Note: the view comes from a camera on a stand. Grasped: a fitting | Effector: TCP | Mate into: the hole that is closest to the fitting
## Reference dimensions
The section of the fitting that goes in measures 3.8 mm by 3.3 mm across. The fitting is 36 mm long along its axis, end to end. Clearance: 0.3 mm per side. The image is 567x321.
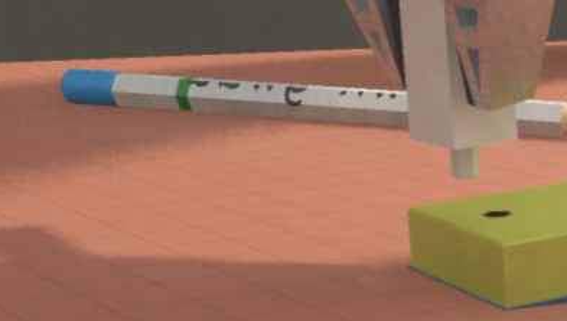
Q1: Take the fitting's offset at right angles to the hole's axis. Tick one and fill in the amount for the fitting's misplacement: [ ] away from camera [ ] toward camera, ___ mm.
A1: Away from camera, 2.6 mm

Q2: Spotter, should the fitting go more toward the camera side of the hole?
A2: Yes

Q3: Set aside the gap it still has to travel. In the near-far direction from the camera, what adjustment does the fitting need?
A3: Move it nearer the camera.

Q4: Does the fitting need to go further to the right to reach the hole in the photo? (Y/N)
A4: Y
